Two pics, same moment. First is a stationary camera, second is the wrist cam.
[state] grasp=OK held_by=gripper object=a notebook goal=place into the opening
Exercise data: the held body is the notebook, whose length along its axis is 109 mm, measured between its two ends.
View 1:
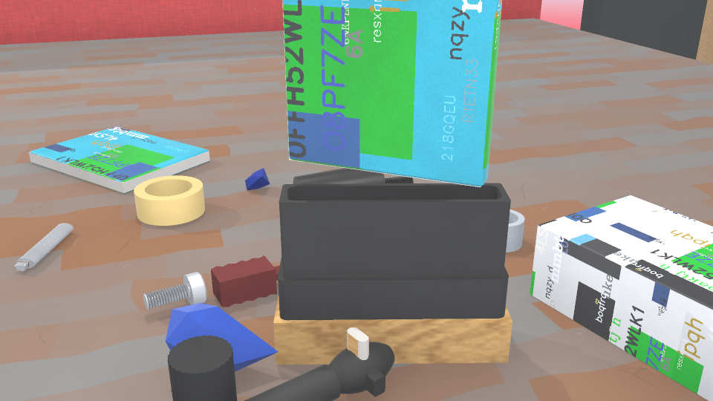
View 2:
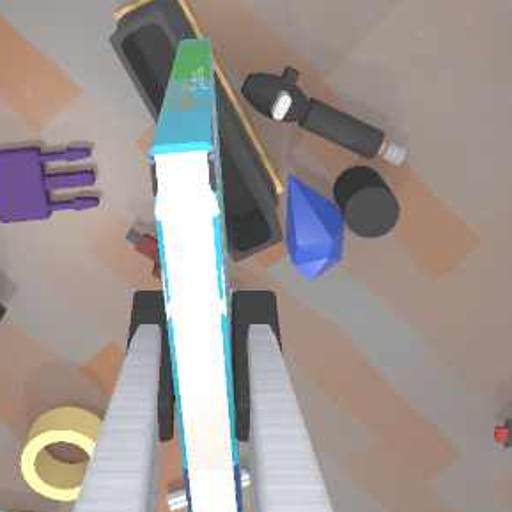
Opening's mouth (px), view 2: (199, 143)
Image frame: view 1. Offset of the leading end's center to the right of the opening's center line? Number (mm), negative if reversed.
-3.8
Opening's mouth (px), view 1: (393, 192)
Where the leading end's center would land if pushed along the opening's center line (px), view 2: (205, 152)
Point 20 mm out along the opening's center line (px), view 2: (198, 162)
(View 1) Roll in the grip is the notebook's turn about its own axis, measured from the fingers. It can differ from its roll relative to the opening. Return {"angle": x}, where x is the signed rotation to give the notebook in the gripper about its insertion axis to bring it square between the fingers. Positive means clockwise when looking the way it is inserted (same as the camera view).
{"angle": 4.5}
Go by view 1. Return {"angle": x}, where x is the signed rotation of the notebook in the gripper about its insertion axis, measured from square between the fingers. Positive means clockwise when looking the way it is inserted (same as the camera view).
{"angle": -4.5}
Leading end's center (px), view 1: (384, 169)
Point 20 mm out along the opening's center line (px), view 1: (394, 144)
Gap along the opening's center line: 9.7 mm
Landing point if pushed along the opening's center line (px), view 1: (384, 192)
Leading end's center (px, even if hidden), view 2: (205, 162)
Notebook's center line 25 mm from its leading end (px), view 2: (205, 190)
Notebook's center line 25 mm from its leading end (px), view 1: (385, 107)
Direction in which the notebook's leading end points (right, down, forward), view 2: [0.00, -0.28, 0.96]
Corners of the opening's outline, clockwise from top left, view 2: (117, 40), (157, 18), (275, 237), (237, 255)
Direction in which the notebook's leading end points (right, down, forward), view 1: [0.00, 0.92, 0.39]
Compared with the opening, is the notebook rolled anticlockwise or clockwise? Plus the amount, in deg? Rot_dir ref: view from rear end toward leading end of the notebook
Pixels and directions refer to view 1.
23.1° clockwise
